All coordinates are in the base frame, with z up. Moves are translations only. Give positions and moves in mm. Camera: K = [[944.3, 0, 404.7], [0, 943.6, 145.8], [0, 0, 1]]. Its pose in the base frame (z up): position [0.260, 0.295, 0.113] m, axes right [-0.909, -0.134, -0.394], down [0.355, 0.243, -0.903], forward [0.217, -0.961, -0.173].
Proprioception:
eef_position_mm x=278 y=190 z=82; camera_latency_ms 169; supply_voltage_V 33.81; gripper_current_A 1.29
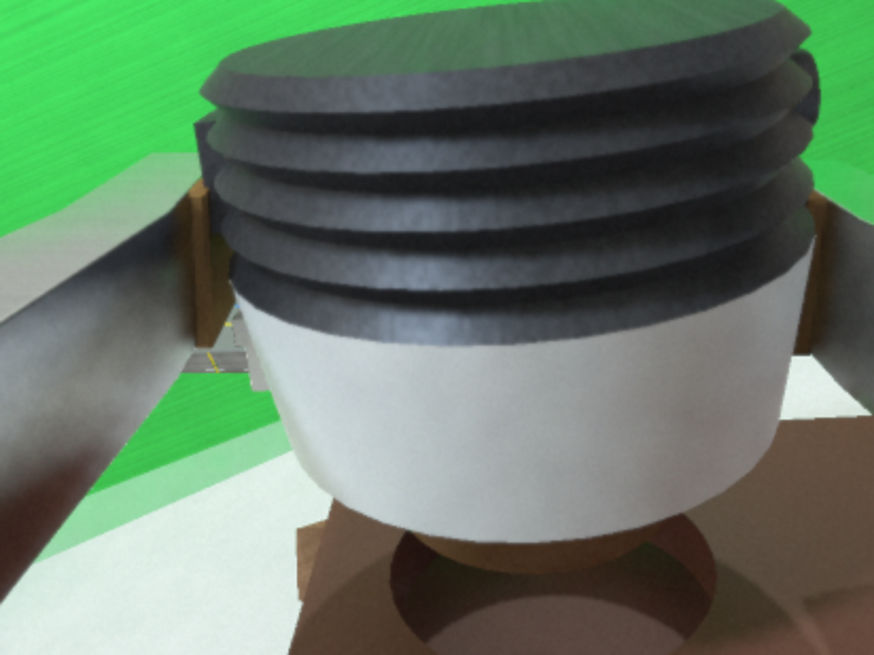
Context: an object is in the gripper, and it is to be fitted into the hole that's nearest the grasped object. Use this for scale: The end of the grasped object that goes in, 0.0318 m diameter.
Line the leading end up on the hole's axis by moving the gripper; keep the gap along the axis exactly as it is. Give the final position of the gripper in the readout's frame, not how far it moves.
x=277 y=191 z=82
